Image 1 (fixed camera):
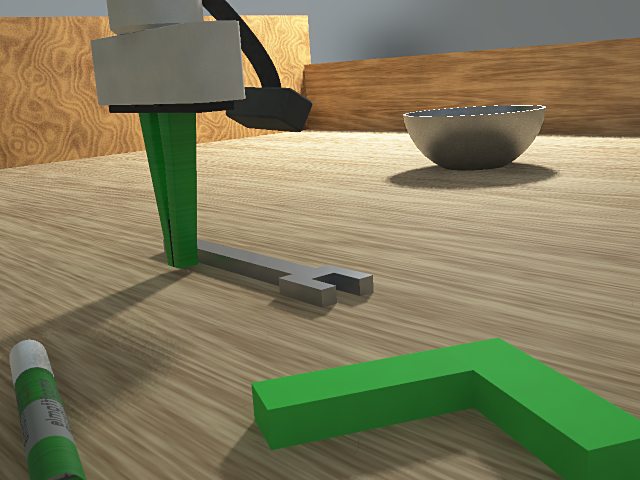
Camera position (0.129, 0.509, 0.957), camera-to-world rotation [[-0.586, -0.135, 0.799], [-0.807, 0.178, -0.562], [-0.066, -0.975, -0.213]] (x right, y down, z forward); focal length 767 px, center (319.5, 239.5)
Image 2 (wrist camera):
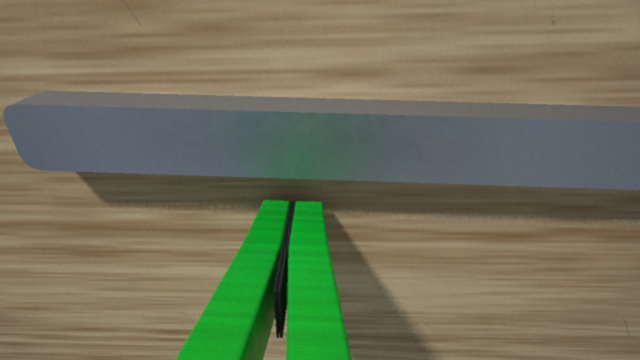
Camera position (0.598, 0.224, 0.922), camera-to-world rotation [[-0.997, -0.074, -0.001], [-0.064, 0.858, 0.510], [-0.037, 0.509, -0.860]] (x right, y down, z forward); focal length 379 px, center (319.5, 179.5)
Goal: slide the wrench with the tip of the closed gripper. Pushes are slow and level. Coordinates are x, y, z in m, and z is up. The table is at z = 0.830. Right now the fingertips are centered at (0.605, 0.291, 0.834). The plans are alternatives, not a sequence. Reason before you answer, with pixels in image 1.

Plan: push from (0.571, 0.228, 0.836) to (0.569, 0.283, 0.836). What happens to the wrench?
Center of mass: (254, 265)
Path: (284, 252) to (217, 268)
Looking along the push, its line passes 0.011 m right of the center of mass.
Pushing on the right turns it counterclockwise.
Answer: It slides, and turns counterclockwise by about 20° (seen from above).

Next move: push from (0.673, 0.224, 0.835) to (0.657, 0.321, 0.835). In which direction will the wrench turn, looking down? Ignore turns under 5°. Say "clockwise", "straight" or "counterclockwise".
Center of mass: (254, 265)
Path: (220, 234) to (113, 260)
Looking along the push, its line passes 0.107 m right of the center of mass.
Pushing on the right turns it counterclockwise.
Answer: counterclockwise

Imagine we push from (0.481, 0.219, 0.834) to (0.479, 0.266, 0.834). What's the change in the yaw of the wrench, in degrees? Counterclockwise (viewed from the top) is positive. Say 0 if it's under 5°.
Center of mass: (254, 265)
Path: (378, 273) to (318, 290)
Looking along the push, its line passes 0.079 m left of the center of mass.
Pushing on the left turns it clockwise.
Answer: -15

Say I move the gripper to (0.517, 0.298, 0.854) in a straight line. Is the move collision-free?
Path of the gripper's tip: (183, 264) to (235, 257)
Height above the table: 0.004 m to 0.024 m
Nothing is in the way.
Answer: Yes

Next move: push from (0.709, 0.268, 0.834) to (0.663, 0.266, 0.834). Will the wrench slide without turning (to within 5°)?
Center of mass: (254, 265)
Path: (151, 238) to (178, 246)
The line of the push goes through the center of mass.
That leaves almost no lever to turn it.
Answer: Yes.

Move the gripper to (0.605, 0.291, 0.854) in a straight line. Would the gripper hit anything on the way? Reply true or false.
Path of the gripper's tip: (183, 264) to (180, 236)
Height above the table: 0.004 m to 0.024 m
Nothing is in the way.
Answer: false
